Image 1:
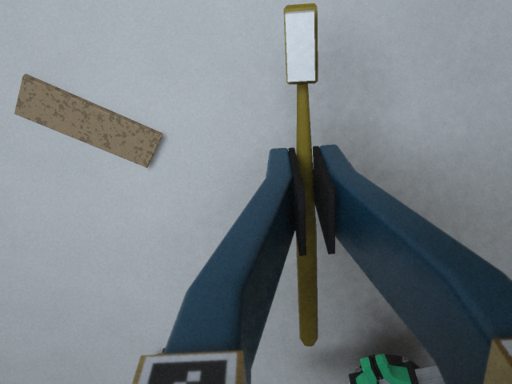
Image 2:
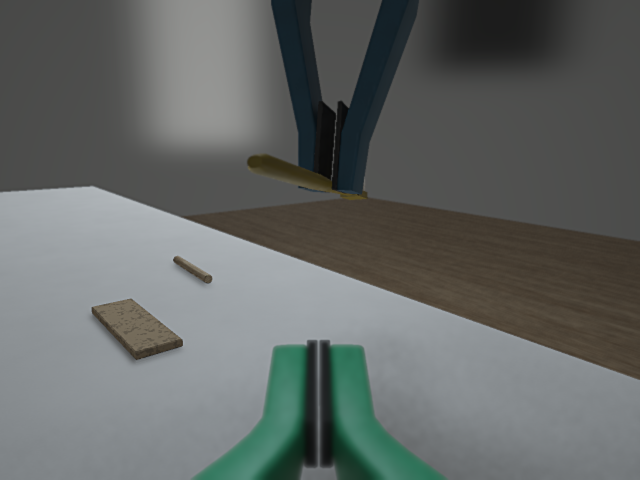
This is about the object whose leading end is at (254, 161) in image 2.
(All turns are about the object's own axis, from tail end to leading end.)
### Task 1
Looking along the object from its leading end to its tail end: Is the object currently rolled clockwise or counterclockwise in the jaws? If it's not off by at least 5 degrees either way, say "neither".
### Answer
counterclockwise

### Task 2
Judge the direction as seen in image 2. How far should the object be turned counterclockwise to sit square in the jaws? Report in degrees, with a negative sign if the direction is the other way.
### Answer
-6.8

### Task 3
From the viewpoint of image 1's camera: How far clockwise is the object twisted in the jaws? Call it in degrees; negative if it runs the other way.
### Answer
6.8
